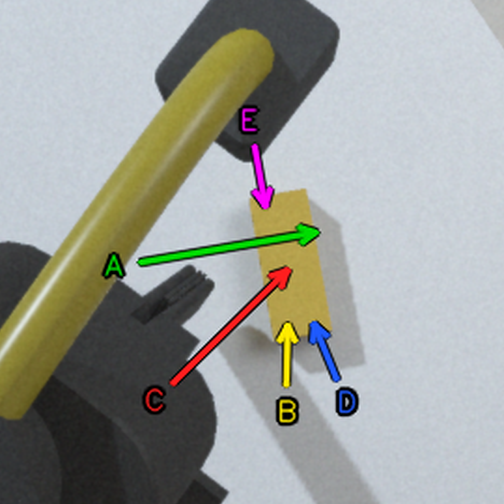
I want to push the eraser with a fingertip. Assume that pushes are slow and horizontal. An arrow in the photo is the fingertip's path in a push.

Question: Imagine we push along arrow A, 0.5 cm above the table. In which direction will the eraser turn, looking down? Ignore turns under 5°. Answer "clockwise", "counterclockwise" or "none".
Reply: clockwise
